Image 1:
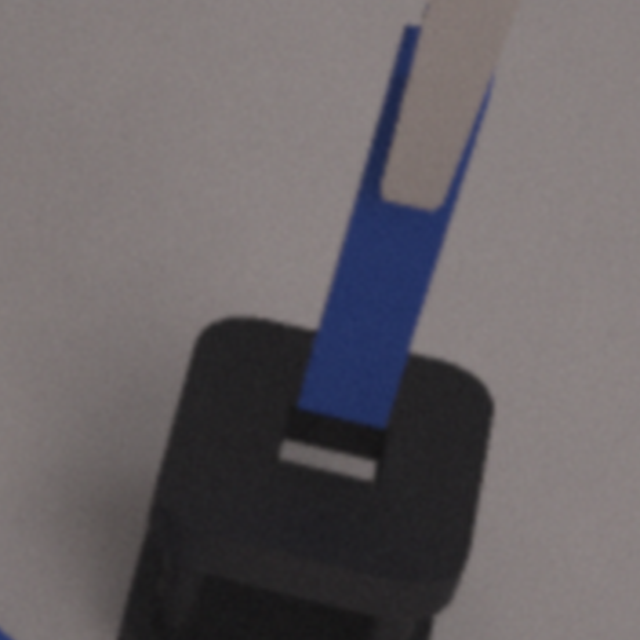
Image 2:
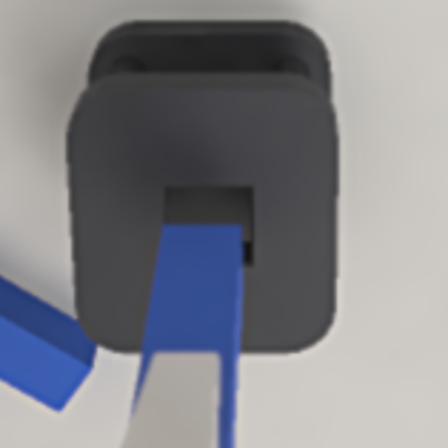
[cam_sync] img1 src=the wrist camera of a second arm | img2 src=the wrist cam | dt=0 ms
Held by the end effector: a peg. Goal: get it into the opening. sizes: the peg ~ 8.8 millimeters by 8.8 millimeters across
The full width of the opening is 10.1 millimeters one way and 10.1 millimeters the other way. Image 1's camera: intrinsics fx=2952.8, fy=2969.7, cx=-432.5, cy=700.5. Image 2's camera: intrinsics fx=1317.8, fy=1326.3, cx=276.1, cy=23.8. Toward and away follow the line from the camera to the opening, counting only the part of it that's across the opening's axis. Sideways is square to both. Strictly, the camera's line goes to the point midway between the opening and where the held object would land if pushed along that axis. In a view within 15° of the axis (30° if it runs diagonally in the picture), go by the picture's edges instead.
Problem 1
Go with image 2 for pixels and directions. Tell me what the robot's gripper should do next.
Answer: It's lined up and straight, so slide it straight in.
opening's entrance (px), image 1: (333, 444)
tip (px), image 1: (346, 393)
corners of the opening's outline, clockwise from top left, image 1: (292, 402), (388, 424), (375, 487), (277, 464)
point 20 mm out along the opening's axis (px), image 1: (379, 296)
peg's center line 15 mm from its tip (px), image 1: (380, 278)
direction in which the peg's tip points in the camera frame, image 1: [-0.03, 0.68, 0.74]
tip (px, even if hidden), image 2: (203, 258)
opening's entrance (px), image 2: (208, 226)
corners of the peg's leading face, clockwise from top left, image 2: (167, 227), (237, 227), (238, 289), (169, 289)
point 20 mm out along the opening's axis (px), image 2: (200, 317)
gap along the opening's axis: 7.2 mm
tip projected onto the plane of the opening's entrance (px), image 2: (206, 228)
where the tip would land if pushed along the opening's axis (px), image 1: (330, 445)
